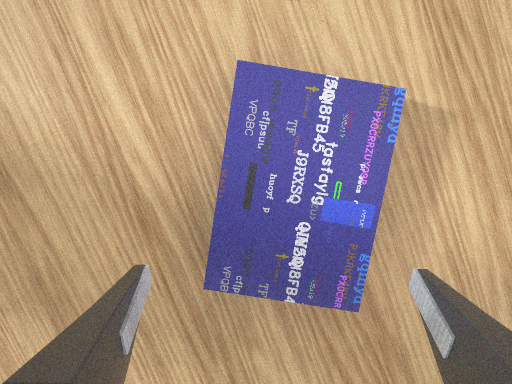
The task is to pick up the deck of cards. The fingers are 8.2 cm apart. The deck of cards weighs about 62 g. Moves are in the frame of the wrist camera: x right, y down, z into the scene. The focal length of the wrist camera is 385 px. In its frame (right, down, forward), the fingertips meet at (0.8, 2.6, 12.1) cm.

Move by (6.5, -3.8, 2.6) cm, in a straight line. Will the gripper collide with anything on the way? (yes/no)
yes

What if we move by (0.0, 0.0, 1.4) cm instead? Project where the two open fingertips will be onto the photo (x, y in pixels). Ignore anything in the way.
(161, 265) and (394, 269)

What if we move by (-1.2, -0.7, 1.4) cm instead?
(128, 244) and (361, 248)

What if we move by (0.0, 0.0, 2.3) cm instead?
(167, 260) and (385, 264)

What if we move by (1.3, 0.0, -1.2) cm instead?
(184, 282) and (471, 287)
